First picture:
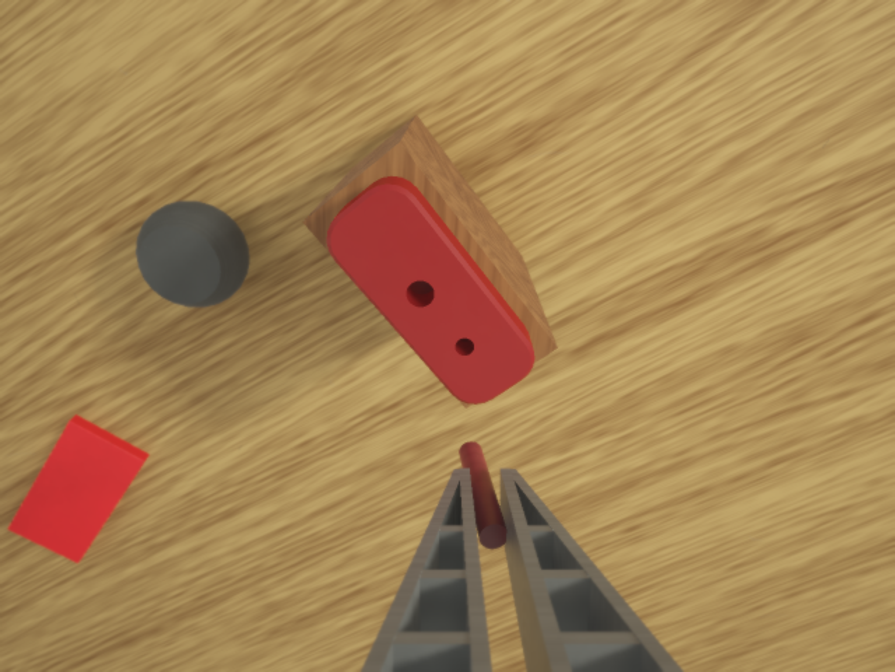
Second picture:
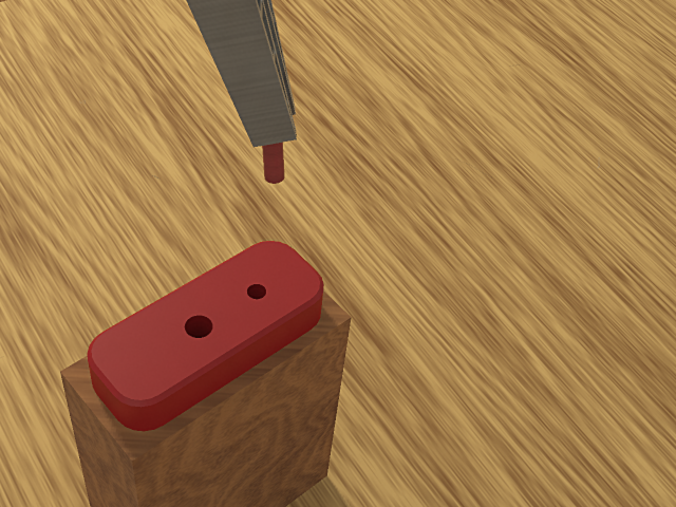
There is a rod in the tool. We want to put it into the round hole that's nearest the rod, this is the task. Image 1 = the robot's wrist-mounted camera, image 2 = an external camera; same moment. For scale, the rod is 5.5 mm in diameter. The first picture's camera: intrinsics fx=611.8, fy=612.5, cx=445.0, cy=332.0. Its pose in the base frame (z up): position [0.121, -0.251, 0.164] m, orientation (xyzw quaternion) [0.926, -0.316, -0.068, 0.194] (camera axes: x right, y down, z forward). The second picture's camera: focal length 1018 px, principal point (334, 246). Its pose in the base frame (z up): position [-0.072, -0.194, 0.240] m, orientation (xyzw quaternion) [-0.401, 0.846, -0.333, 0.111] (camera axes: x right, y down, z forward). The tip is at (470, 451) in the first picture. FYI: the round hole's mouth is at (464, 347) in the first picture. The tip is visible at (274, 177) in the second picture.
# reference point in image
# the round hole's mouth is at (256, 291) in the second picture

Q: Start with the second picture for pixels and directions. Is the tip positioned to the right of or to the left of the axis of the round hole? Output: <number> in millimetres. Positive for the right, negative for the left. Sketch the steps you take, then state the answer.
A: Tip at (274, 177), round hole at (256, 291)
Gap along the axis ≈ 49.6 mm
Pushed straight in, it lands at (269, 291)
Its miss has a component of 12.4 px to the right
Scale that way ≈ 3.28 px/mm
Offset = 12.4 / 3.28 = 3.8 mm
Answer: +3.8

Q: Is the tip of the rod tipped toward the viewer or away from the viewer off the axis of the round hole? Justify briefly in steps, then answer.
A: Tip at (274, 177)
10 mm back along its center line: (272, 147)
If it were straight, that would be at (275, 150)
The difference has a component of 2.7 px away from the viewer
At about 2.65 px/mm, that's 2.7 / 2.65 = 1.0 mm
Its tail end leans asin(1.0 / 10) = 6° that way, so its tip points toward the viewer
Answer: toward

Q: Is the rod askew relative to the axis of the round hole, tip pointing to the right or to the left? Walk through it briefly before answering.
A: Tip at (274, 177)
10 mm back along its center line: (272, 147)
If it were straight, that would be at (275, 150)
The difference has a component of 3.3 px to the left
At about 3.82 px/mm, that's 3.3 / 3.82 = 0.9 mm
Its tail end leans asin(0.9 / 10) = 5° that way, so its tip points to the right
Answer: right
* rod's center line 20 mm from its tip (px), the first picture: (484, 501)
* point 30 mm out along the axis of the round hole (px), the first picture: (467, 395)
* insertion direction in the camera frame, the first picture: [0.00, -0.40, 0.92]
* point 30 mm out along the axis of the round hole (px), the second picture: (258, 226)
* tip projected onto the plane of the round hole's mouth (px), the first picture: (465, 358)

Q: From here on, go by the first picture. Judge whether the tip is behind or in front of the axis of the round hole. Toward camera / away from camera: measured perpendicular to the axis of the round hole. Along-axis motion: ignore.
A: behind

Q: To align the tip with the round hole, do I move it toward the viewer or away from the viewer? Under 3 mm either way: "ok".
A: toward
